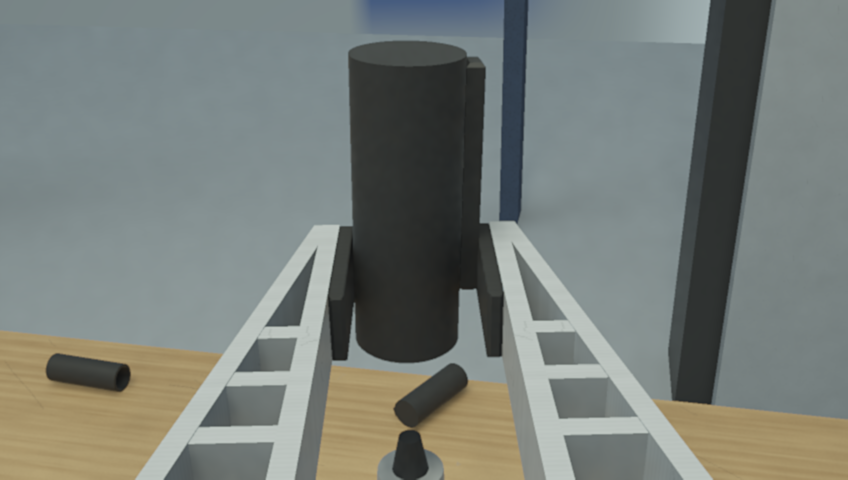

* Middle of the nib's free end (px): (409, 436)
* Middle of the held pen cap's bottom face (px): (406, 336)
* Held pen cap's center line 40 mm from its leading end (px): (407, 68)
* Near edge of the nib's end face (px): (409, 443)
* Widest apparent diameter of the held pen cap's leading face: 103 px
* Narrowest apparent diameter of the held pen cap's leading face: 53 px
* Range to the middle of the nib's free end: 13.9 cm
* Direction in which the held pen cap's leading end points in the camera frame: [-0.01, 0.91, 0.41]
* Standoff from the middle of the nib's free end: 18.0 mm
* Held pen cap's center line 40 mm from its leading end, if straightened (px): (399, 69)
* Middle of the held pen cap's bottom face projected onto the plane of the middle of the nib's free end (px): (409, 435)
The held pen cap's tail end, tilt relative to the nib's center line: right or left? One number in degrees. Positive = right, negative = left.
1
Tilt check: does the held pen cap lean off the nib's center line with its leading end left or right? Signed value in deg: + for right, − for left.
-1
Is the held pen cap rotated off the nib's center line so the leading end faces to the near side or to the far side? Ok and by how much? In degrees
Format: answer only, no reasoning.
0°
